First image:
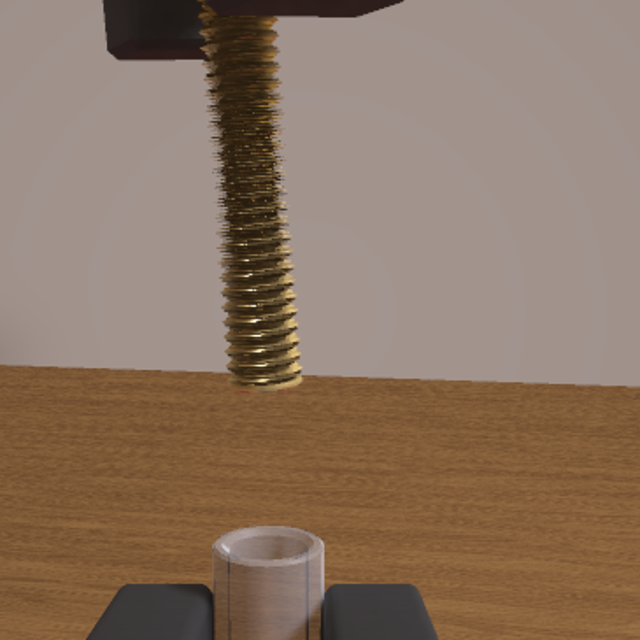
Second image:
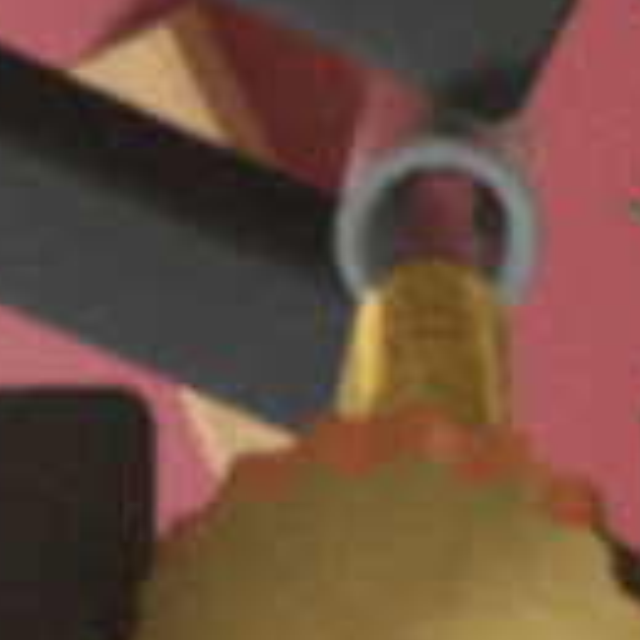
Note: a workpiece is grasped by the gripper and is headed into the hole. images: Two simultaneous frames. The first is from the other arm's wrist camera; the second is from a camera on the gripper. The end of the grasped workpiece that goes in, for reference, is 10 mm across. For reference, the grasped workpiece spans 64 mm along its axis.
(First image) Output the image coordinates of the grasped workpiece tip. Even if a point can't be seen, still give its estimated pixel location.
(265, 385)
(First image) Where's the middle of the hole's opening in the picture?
(268, 543)
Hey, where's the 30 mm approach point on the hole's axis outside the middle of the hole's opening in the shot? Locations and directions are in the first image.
(267, 317)
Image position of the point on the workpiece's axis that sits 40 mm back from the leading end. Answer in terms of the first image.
(241, 69)
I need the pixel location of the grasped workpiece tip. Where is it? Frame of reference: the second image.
(431, 335)
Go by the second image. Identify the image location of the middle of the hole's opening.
(439, 239)
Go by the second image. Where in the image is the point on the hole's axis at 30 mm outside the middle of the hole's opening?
(425, 387)
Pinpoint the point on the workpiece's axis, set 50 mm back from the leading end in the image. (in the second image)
(403, 622)
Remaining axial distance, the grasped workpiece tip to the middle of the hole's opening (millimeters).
21 mm
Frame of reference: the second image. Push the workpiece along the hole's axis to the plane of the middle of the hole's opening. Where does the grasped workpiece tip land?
(441, 236)
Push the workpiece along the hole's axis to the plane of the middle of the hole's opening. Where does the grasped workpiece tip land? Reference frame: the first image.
(266, 543)
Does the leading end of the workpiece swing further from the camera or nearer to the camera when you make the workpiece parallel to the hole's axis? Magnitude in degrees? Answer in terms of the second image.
nearer, 4 deg
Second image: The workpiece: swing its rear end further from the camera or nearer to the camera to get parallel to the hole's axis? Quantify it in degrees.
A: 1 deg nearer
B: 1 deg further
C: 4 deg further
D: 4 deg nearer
C
